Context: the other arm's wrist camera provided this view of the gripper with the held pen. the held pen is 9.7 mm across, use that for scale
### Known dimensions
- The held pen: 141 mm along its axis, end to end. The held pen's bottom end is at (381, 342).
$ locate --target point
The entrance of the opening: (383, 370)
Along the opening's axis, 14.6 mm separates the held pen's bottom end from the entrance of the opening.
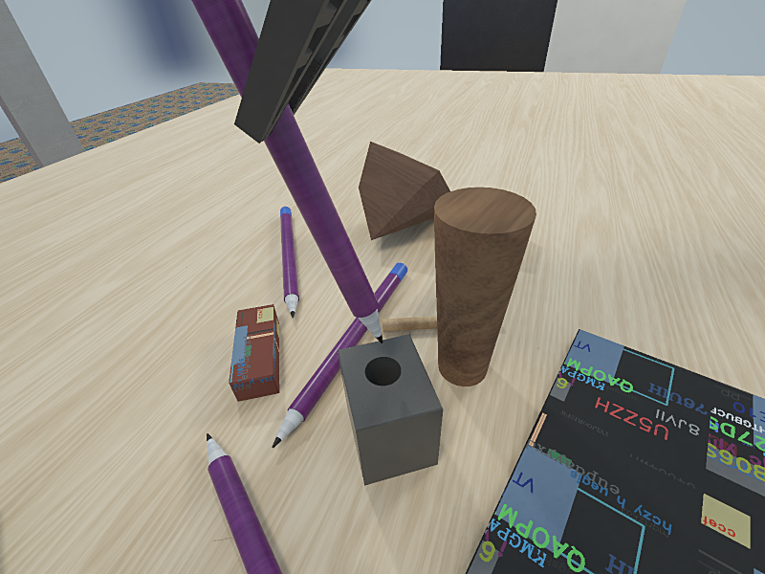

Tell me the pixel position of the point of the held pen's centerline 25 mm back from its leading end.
(356, 290)
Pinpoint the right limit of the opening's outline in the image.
(401, 369)
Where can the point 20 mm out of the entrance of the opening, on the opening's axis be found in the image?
(380, 334)
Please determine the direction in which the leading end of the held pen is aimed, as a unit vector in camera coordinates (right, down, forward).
[0.33, 0.77, 0.55]
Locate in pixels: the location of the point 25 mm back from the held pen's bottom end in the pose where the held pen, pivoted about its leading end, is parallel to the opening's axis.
(378, 289)
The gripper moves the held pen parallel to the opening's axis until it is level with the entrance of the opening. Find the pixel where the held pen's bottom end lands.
(383, 368)
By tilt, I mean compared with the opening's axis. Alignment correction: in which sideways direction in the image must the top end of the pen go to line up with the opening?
Right
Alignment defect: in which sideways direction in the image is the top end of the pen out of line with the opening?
Left
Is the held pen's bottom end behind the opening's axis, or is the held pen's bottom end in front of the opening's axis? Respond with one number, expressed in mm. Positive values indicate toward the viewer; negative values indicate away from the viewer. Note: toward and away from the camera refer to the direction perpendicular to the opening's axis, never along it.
-1.3
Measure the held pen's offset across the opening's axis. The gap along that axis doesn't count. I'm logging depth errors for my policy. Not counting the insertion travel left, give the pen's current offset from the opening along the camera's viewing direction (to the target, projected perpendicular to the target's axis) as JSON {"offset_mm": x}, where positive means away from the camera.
{"offset_mm": 1.3}
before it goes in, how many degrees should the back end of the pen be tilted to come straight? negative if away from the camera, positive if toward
+4°
